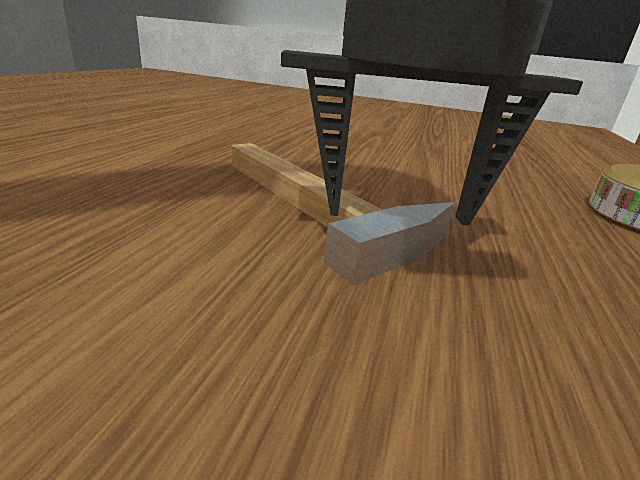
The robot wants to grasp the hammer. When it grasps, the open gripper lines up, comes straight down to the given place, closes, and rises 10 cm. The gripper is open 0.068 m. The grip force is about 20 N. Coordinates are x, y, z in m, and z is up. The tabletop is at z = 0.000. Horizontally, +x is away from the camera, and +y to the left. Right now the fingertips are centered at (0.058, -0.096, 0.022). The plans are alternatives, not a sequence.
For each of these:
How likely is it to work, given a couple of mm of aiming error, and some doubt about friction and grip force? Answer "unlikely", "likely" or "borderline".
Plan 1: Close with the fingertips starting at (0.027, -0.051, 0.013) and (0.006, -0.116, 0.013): unlikely
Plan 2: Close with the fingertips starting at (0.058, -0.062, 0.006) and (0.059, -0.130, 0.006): borderline
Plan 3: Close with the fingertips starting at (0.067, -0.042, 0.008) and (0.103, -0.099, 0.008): likely
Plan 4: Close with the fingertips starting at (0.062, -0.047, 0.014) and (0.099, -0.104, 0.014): likely
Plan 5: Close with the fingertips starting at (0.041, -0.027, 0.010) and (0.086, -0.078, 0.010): unlikely
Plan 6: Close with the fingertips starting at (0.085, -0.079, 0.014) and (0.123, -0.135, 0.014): unlikely
